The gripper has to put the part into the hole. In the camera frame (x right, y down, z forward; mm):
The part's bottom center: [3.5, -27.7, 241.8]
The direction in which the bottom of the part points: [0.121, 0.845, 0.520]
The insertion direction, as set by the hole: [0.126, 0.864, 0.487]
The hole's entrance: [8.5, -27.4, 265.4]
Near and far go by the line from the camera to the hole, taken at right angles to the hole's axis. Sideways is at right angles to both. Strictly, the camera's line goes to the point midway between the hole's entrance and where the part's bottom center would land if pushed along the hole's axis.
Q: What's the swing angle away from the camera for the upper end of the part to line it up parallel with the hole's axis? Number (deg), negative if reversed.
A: +2
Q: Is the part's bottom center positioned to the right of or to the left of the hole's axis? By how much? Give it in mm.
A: left, 4.1 mm
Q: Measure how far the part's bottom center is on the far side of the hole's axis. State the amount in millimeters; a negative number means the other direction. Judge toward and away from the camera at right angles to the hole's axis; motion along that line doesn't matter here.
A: -20.3
